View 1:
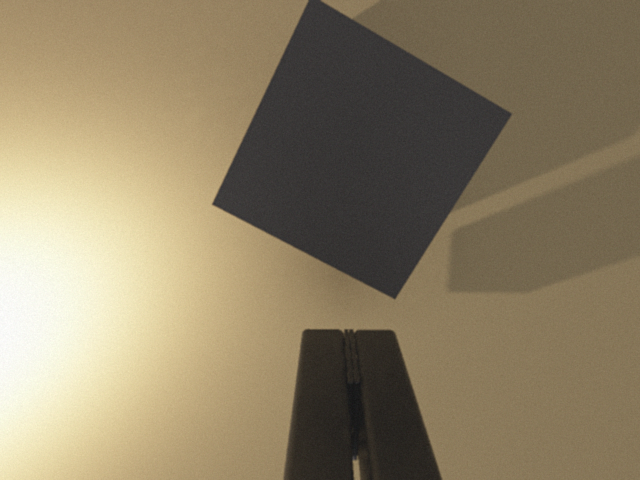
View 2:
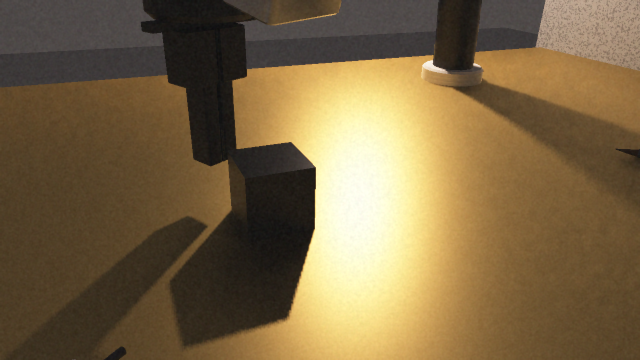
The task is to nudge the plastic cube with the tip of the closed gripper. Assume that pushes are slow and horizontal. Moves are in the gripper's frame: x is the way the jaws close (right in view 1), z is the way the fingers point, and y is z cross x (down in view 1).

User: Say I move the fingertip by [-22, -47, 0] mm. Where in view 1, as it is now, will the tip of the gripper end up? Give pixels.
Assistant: [266, 199]

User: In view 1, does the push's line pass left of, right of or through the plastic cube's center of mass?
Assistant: Left of it

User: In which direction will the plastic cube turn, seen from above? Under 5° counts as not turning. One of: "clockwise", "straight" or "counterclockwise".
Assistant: clockwise

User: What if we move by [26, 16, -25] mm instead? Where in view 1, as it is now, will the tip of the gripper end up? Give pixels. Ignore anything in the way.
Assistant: [459, 476]

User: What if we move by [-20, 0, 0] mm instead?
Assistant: [278, 361]
